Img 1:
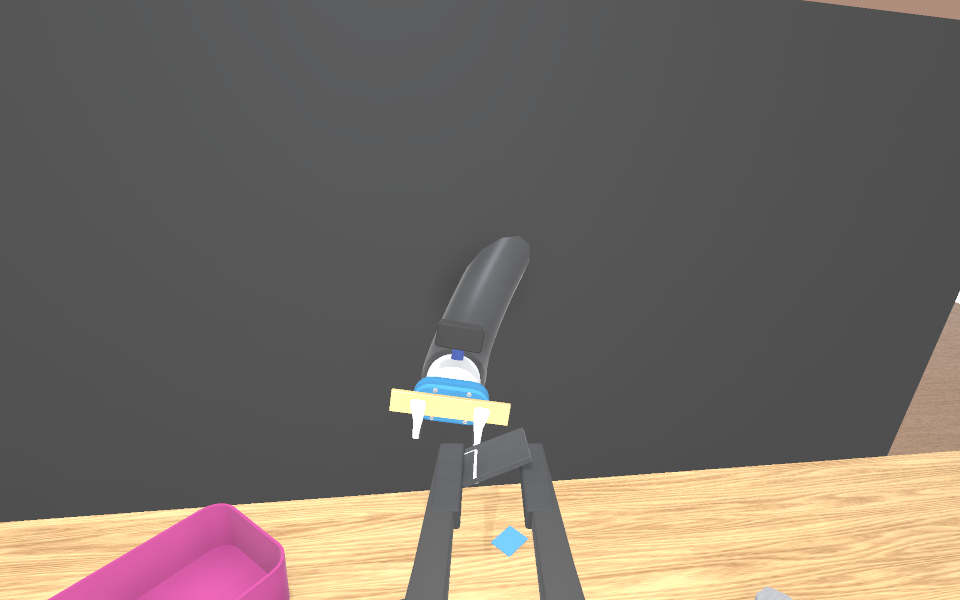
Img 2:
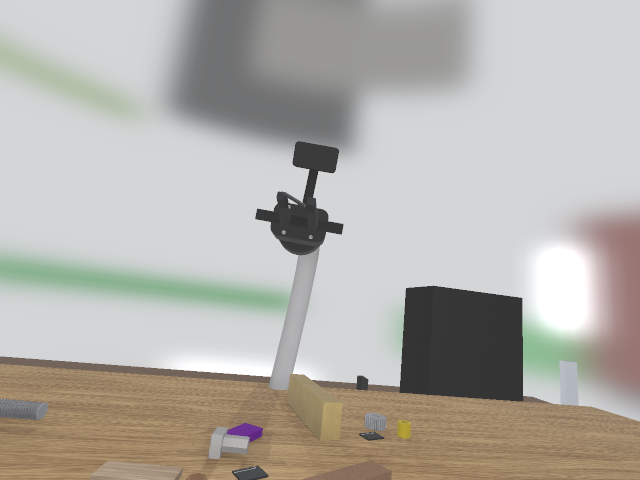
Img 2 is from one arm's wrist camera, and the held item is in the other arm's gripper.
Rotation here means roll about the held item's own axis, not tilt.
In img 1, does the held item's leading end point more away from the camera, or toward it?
away

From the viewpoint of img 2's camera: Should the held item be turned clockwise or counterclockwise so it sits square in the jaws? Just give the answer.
counterclockwise

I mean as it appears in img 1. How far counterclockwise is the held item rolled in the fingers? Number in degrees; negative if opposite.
21

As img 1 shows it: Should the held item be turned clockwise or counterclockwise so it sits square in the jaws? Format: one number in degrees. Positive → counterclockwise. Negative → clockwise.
-21
